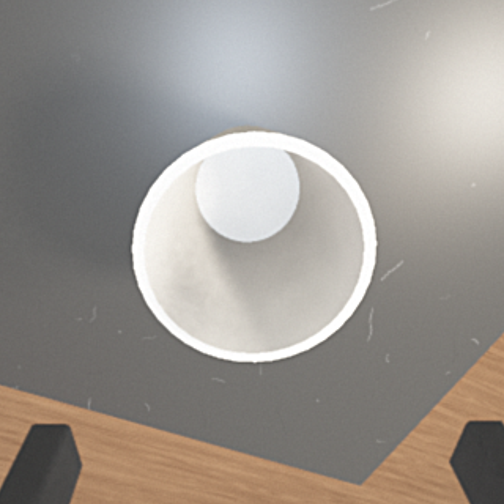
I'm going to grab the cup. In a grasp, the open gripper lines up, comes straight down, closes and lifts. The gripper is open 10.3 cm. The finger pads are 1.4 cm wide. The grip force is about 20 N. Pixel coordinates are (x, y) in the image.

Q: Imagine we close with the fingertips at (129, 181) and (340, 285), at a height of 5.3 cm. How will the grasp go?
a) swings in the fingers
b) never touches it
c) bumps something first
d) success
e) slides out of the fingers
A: d
